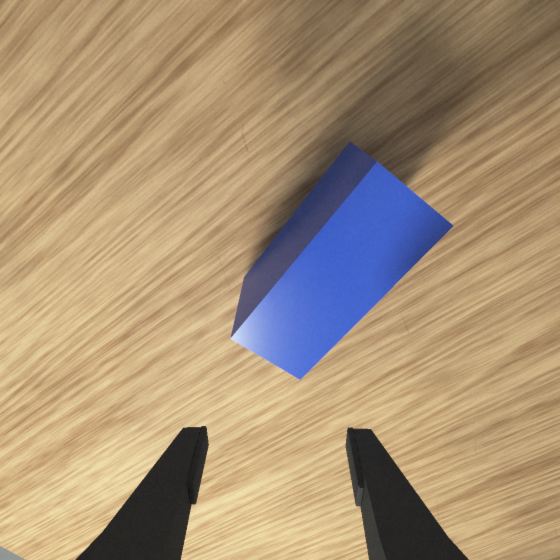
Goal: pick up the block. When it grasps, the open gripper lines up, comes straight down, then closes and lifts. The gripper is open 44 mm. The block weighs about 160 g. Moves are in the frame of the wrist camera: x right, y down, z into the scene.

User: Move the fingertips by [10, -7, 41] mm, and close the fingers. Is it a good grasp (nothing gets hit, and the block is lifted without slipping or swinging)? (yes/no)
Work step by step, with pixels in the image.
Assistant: Open fingertips: [250, 378] and [353, 379]
Their height above the table: 60 mm
Way in: clear.
Between the pads: nothing. They close 2 mm short of it.
Answer: no

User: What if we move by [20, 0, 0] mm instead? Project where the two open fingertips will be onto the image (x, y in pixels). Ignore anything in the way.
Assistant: [272, 435] and [410, 436]
